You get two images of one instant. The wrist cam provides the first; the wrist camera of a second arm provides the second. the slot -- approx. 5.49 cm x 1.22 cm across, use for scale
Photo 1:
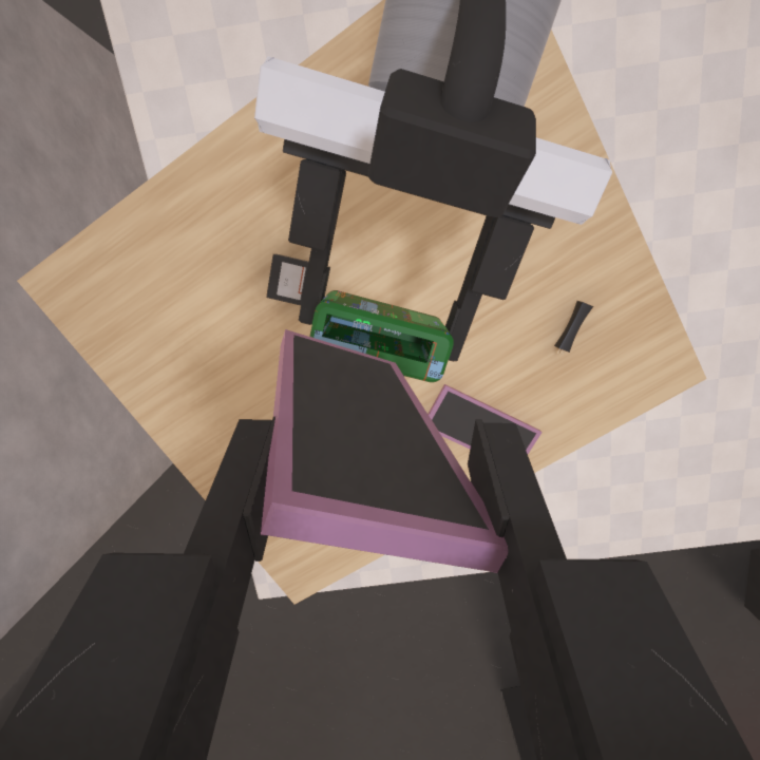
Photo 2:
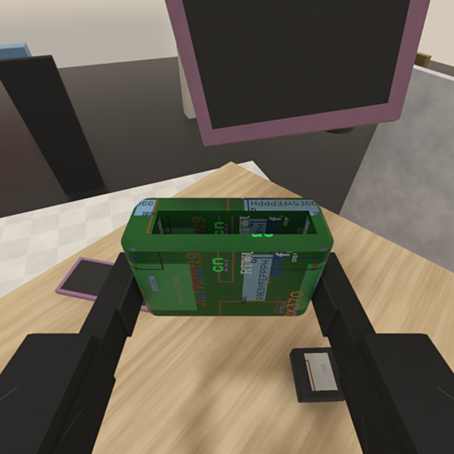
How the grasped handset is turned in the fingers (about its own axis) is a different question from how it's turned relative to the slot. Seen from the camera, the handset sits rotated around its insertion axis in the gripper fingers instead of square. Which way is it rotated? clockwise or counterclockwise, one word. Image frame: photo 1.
clockwise

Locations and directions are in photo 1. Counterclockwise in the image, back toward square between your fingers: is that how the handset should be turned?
Yes

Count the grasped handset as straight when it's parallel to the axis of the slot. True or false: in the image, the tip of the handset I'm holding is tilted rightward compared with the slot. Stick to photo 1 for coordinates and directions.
False

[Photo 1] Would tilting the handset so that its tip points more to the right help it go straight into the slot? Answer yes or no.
yes

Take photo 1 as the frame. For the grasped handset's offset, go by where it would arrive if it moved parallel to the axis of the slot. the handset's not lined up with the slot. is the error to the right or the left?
to the left

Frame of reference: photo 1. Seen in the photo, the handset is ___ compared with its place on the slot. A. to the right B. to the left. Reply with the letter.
B

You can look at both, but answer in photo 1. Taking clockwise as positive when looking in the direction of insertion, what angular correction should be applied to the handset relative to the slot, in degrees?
-5.9°

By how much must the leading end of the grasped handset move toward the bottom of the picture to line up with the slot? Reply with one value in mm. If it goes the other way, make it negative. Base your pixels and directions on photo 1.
1

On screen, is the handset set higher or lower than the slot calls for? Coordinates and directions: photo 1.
higher

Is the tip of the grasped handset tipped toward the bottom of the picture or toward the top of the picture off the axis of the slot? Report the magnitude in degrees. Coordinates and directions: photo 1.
2.9 deg up

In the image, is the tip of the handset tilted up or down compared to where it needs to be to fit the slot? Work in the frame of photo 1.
up
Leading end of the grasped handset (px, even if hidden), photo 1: (339, 353)
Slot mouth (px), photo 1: (377, 338)
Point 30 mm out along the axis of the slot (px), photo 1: (377, 355)
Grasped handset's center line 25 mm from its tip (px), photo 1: (345, 374)
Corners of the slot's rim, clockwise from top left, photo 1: (326, 313), (433, 341), (426, 363), (321, 336)
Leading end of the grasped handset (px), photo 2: (293, 130)
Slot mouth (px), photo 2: (233, 221)
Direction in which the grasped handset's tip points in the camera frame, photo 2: [0.19, 0.72, 0.67]
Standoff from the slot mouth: 31 mm
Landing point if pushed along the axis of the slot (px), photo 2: (278, 215)
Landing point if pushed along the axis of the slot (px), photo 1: (345, 337)
